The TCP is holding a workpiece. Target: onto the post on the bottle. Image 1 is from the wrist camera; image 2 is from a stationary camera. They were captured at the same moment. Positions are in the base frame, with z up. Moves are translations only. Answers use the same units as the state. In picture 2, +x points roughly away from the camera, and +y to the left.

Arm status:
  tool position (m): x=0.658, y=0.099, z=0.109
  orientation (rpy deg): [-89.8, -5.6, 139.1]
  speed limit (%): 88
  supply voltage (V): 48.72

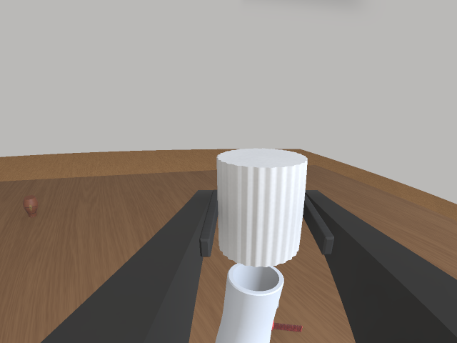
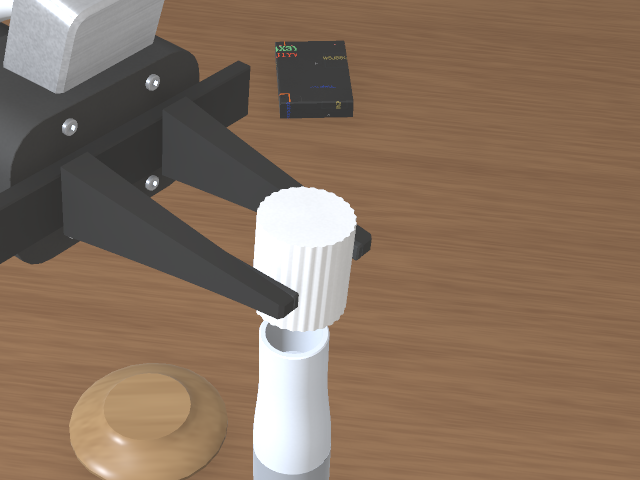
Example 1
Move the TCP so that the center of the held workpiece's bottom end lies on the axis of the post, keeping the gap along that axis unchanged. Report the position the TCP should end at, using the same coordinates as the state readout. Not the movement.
x=0.658, y=0.100, z=0.109
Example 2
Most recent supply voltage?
48.72 V
